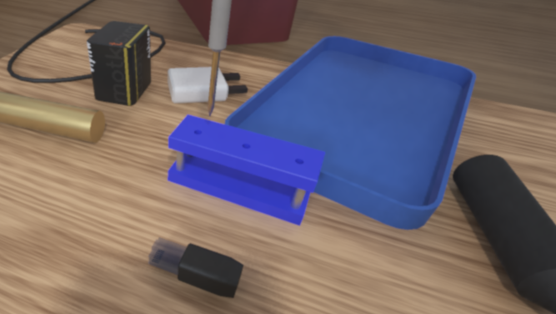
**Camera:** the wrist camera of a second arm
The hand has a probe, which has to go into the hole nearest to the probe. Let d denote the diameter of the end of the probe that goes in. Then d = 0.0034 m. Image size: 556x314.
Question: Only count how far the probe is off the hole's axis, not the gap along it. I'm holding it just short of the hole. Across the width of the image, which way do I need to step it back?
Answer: To the left.
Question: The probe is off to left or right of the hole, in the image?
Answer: Right
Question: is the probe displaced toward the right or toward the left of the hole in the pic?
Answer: toward the right
